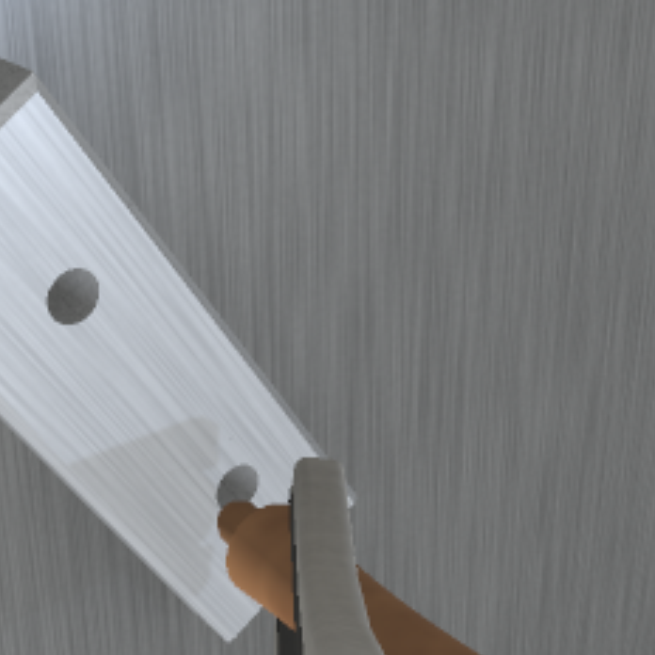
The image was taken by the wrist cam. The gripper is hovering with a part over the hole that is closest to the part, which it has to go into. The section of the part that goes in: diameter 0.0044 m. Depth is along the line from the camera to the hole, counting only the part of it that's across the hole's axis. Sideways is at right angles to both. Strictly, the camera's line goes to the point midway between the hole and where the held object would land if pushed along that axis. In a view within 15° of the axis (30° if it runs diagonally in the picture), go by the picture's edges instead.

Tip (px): x=231, y=516
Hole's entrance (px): x=237, y=488
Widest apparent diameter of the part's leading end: 31 px
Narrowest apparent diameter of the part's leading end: 24 px
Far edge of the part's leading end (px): x=240, y=523
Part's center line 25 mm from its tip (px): x=385, y=649
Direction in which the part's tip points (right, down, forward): [-0.44, -0.28, 0.86]
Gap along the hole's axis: 3.1 mm
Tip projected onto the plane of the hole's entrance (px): x=212, y=501
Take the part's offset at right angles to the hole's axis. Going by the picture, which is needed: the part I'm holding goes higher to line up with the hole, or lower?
higher
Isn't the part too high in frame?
No
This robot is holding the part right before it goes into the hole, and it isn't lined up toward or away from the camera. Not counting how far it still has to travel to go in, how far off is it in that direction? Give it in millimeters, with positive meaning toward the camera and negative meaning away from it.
+1.7 mm
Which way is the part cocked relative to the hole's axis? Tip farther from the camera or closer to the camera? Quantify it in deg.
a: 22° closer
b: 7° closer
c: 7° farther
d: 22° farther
c
